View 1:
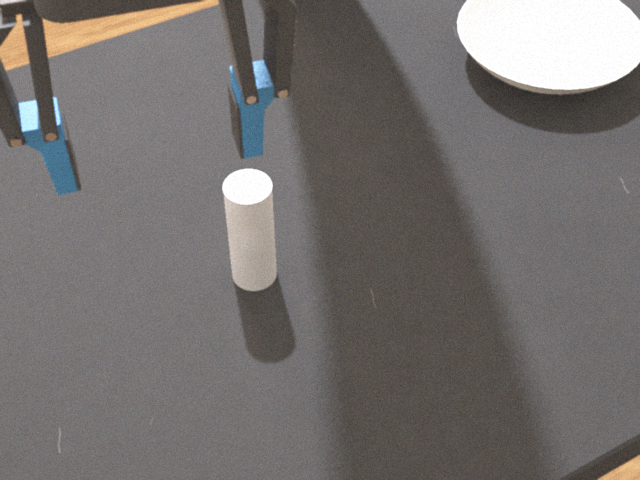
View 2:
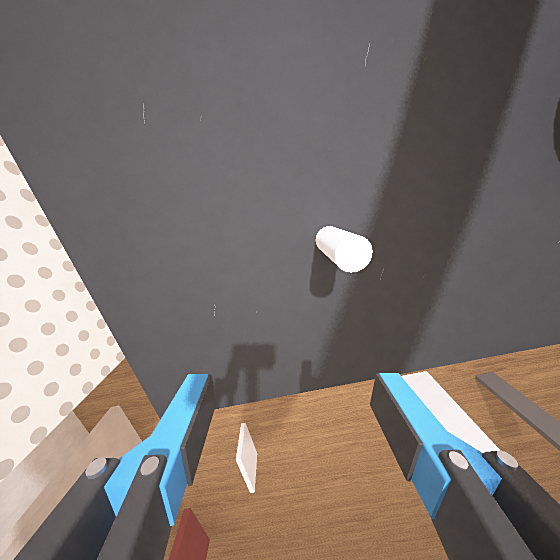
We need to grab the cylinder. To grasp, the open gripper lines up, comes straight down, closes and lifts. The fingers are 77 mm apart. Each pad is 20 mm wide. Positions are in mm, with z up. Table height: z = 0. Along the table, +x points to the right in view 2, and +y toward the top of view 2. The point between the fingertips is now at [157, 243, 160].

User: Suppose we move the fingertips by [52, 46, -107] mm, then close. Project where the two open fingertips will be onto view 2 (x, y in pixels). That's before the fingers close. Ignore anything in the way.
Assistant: [299, 251] and [384, 251]

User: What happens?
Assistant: It's held firmly, and lifts cleanly.

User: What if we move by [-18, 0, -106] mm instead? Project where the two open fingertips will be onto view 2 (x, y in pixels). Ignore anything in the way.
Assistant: [225, 299] and [305, 299]

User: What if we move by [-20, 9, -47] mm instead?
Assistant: [201, 323] and [315, 323]

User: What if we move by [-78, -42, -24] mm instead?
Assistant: [109, 412] and [229, 411]

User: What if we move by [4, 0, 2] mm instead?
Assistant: [222, 393] and [382, 391]

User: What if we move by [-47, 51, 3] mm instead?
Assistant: [75, 296] and [275, 297]

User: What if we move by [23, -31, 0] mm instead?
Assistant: [264, 434] and [407, 432]

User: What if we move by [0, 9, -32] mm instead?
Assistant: [226, 335] and [351, 335]

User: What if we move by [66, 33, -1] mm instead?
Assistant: [357, 326] and [525, 326]
